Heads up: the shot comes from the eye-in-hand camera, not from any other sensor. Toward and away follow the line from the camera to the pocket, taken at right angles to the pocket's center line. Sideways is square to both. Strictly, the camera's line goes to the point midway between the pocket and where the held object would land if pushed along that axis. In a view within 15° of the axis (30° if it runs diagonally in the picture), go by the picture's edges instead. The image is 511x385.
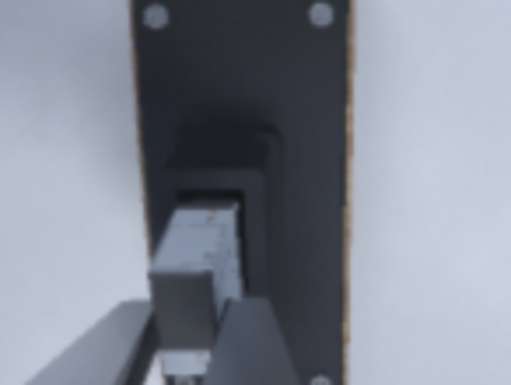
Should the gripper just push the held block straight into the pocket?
Yes. It's lined up and straight, so guide it straight in.
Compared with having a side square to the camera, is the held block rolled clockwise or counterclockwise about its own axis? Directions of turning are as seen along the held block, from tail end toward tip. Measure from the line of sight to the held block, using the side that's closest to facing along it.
Counterclockwise
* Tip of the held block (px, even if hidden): [213, 247]
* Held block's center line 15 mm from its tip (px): [200, 284]
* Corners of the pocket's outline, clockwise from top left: [176, 188], [243, 188], [248, 290], [185, 290]
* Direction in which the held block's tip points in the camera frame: [-0.01, -0.48, 0.88]
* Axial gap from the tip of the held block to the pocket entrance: 1.1 mm
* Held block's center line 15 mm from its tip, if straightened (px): [201, 284]
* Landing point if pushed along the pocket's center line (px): [213, 244]
